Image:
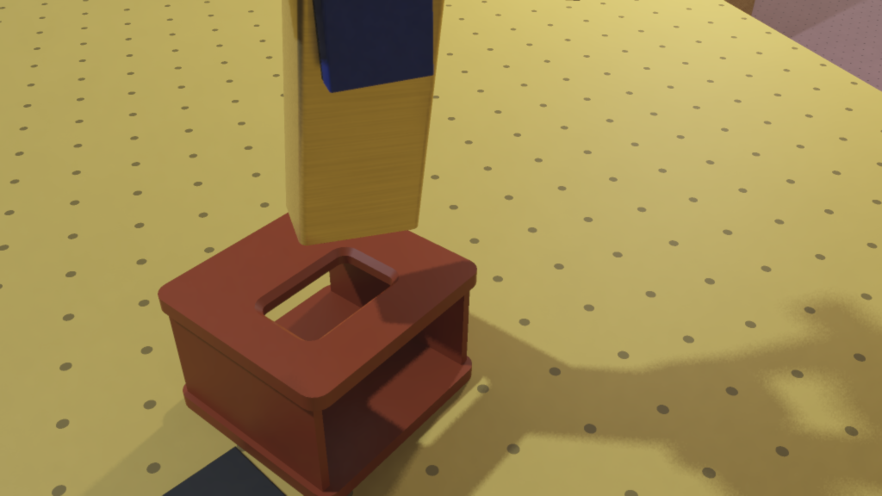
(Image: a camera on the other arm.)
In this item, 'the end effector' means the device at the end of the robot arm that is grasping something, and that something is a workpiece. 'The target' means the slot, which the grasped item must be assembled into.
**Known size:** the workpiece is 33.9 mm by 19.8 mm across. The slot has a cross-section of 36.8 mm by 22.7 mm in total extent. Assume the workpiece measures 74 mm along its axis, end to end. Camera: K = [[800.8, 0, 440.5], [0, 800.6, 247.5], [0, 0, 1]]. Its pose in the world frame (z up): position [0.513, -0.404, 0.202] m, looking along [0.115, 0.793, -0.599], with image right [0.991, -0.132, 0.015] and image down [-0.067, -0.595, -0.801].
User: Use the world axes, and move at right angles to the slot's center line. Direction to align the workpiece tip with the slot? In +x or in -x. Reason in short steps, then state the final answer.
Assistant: Move right ≈ -8.4 mm, along [1.00, 0.01, 0.00]
Move away from the camera ≈ 0.7 mm, along [-0.01, 1.00, 0.00]
x: -8.4 × 1.0 + 0.7 × -0.01 = -8.4 mm
Answer: -x
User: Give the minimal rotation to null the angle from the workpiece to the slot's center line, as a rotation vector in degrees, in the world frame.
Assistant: [-5, -5, 0]
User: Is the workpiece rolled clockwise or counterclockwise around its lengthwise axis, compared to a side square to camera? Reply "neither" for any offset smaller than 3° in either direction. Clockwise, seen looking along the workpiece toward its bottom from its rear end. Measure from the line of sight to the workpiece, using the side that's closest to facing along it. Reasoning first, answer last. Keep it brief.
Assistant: Across its bottom, its midline runs from (294, 224) to (406, 208)
Square to the camera, that would run from (293, 213) to (409, 219)
So it's rolled about 17° counterclockwise
Answer: counterclockwise
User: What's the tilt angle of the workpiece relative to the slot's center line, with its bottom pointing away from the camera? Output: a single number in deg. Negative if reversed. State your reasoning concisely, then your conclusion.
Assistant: Bottom at (351, 216)
30 mm back along its center line: (356, 126)
If it were straight, that would be at (346, 121)
The difference has a component of 4.8 px toward the camera
At about 1.84 px/mm, that's 4.8 / 1.84 = 2.6 mm
Its rear end leans asin(2.6 / 30) = 5° that way, so its bottom points away from the camera
Answer: +5
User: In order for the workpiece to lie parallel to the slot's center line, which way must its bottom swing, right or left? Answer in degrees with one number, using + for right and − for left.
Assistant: +5
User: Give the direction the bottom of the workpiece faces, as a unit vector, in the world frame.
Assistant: [-0.08, 0.09, -0.99]
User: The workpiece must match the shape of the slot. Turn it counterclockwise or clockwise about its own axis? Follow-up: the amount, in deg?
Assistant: counterclockwise, 31°
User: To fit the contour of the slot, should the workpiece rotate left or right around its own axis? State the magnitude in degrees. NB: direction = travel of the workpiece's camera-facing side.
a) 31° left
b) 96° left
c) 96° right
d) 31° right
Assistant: d
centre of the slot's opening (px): (328, 290)
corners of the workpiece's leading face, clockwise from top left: (287, 204), (396, 189), (416, 228), (302, 246)
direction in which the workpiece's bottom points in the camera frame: [-0.11, 0.75, 0.65]
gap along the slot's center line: 26.7 mm
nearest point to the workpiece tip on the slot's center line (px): (322, 217)
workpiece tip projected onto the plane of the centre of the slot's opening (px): (356, 289)
